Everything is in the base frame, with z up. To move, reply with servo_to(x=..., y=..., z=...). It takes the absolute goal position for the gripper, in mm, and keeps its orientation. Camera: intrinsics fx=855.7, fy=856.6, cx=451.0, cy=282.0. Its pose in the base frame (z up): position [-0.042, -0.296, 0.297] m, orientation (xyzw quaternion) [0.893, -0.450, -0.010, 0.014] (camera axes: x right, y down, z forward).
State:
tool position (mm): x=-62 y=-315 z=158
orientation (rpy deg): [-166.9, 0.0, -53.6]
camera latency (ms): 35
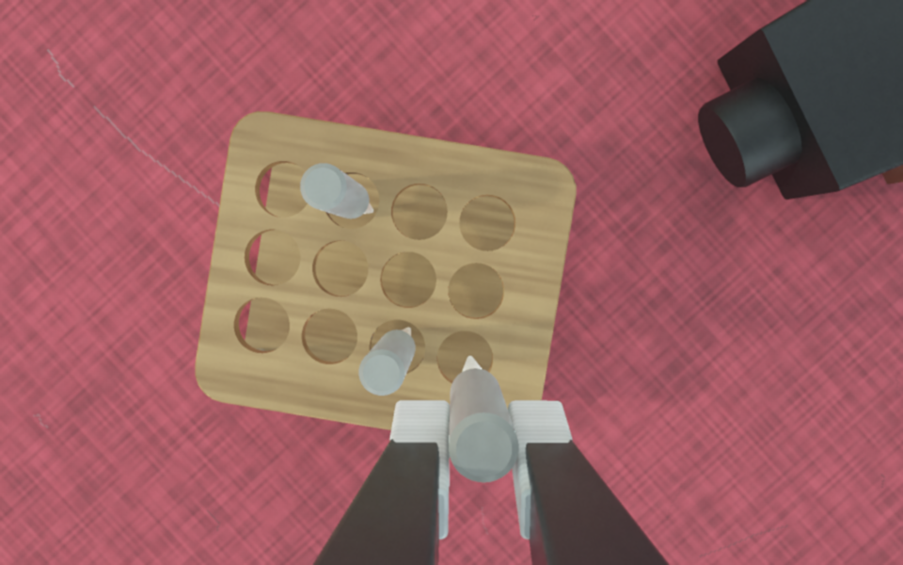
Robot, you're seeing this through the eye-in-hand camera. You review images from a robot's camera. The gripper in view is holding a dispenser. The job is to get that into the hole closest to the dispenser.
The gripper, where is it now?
x=-62 y=-315 z=158
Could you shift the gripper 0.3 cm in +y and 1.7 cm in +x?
servo_to(x=-45, y=-312, z=158)
